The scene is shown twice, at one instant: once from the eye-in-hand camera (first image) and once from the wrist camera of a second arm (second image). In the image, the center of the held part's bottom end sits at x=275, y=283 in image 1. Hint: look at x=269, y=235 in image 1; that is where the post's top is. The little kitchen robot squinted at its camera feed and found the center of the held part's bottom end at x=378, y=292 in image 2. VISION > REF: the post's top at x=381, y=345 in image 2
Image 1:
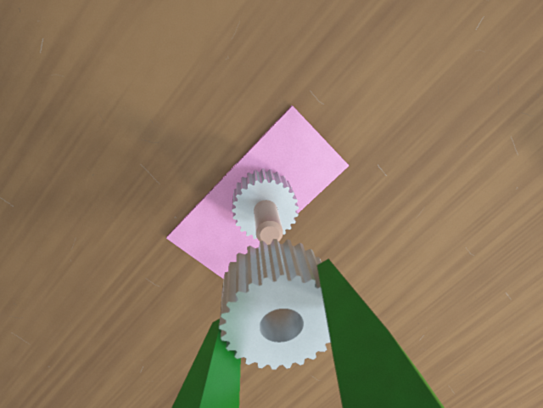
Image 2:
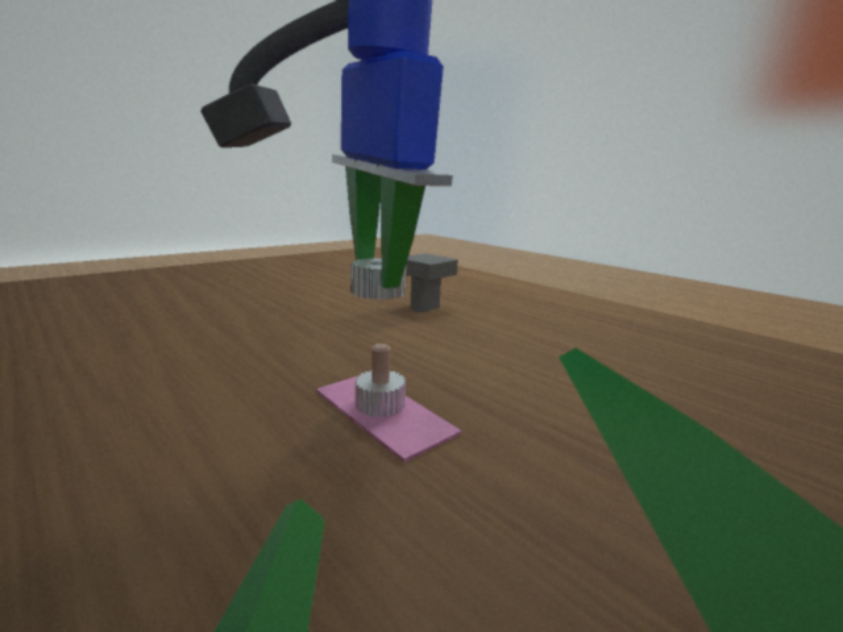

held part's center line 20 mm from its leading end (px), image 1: x=281, y=324
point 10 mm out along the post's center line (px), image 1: x=271, y=245
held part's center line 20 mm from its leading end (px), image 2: x=378, y=264
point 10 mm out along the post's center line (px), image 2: x=381, y=333
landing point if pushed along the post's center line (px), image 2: x=377, y=346
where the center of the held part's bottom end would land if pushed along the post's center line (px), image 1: x=266, y=231
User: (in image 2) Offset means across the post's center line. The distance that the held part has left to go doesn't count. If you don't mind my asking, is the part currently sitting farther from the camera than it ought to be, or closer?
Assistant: closer
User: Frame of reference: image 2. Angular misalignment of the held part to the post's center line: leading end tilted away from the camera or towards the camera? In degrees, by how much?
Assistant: away, 0.1°
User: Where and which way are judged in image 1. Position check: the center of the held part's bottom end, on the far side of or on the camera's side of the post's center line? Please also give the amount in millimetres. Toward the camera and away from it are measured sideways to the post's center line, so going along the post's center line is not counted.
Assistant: camera's side, 2.4 mm
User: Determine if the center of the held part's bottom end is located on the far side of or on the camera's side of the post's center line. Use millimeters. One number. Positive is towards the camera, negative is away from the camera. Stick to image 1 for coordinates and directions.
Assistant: 2.4
